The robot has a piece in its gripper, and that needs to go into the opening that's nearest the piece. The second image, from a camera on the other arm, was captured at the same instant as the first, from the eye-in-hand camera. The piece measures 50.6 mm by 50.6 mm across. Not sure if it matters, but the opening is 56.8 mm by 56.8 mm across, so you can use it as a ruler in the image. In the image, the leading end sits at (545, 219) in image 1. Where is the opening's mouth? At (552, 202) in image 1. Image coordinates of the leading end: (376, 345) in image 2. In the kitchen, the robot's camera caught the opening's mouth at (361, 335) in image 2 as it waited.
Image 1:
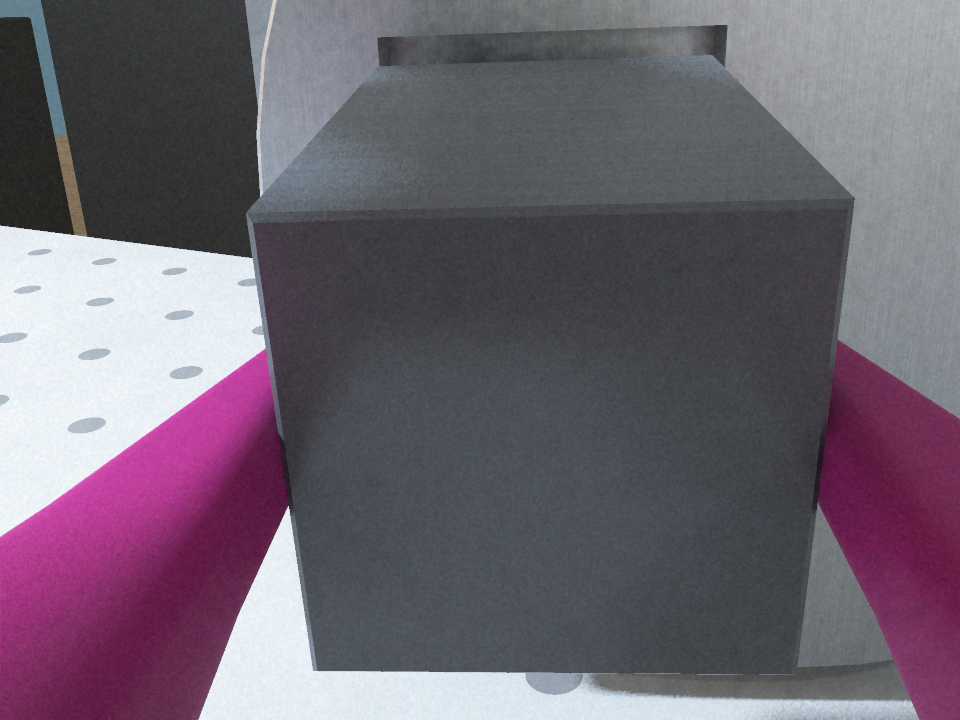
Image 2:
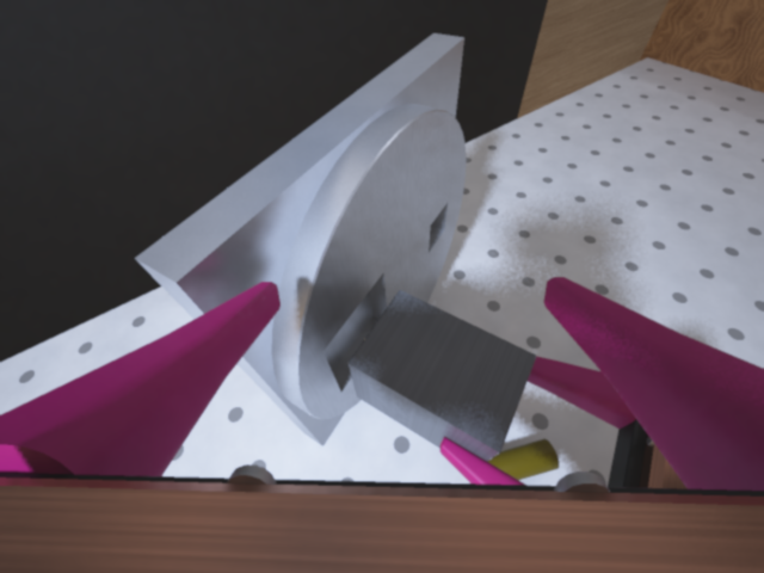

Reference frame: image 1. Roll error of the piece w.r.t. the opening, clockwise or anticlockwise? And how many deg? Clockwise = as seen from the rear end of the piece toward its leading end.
0°
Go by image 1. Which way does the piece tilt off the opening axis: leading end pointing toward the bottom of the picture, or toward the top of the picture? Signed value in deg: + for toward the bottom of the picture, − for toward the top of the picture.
-3
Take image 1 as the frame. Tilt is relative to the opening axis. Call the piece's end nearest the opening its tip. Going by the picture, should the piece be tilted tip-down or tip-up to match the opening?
tip-down
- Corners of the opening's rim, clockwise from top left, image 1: (377, 37), (727, 24), (709, 351), (401, 356)
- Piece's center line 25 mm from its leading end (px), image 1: (545, 273)
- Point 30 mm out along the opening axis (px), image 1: (554, 253)
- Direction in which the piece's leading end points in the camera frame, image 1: [0.06, -0.43, 0.90]
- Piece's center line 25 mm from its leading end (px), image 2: (414, 366)
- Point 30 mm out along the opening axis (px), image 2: (405, 358)
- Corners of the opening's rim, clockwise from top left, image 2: (383, 272), (388, 323), (341, 392), (323, 351)
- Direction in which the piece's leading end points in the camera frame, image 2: [-0.86, -0.41, 0.31]
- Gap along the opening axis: 11 mm
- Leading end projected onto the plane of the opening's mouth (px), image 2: (360, 336)
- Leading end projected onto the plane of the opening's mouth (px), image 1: (545, 202)
